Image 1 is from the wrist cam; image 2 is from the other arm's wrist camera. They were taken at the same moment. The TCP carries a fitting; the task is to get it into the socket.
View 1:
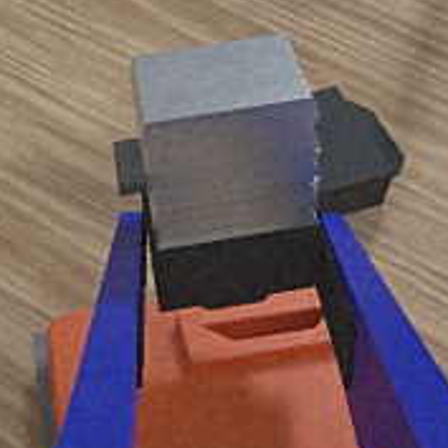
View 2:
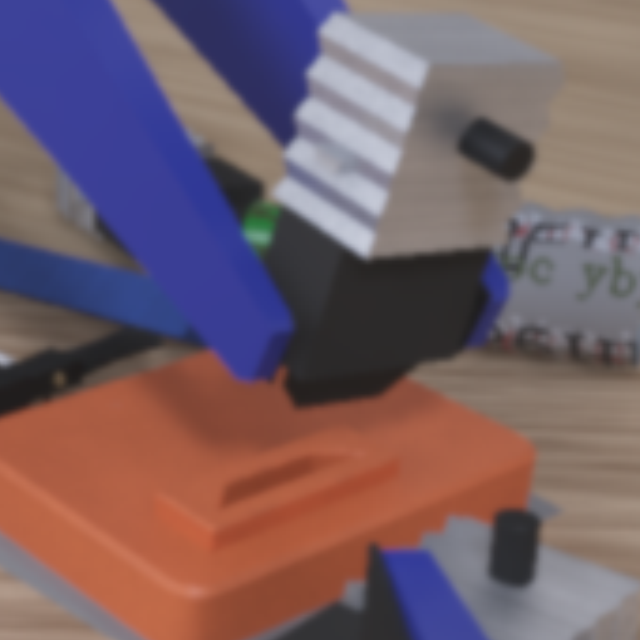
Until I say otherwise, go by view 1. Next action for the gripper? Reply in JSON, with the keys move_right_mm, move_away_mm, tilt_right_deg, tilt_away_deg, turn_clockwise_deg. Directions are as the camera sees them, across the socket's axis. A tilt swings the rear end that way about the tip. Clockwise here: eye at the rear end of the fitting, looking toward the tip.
{"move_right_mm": 7.6, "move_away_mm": 3.2, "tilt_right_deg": 9, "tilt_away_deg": -2, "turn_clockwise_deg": -4}
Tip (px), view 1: (235, 301)
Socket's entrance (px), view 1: (271, 324)
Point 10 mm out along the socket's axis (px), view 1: (278, 294)
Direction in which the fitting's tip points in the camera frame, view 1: [0.10, 0.78, 0.62]
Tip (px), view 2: (333, 399)
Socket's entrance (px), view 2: (281, 472)
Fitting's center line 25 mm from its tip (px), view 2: (385, 234)
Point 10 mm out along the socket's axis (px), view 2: (288, 408)
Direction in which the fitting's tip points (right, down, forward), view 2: [-0.20, 0.88, 0.43]
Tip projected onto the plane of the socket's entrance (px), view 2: (325, 457)
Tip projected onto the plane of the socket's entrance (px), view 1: (230, 329)
